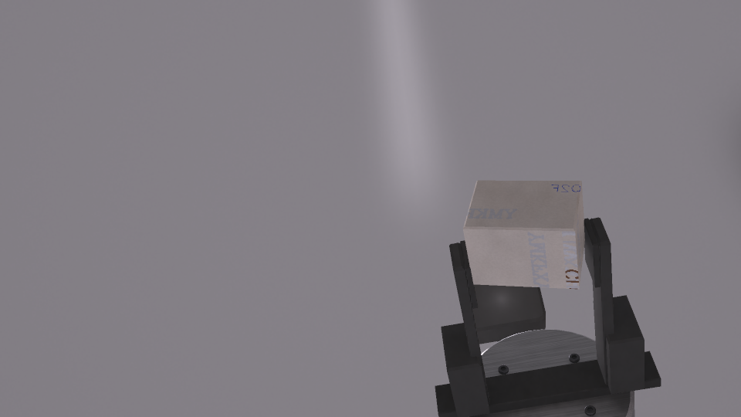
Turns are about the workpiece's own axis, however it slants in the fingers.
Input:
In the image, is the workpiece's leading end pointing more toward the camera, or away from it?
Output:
Toward
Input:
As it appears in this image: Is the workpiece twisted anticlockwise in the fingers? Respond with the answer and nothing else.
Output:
No
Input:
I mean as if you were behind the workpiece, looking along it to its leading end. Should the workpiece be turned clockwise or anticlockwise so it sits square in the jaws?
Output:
Clockwise
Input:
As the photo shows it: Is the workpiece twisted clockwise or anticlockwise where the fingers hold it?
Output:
Clockwise
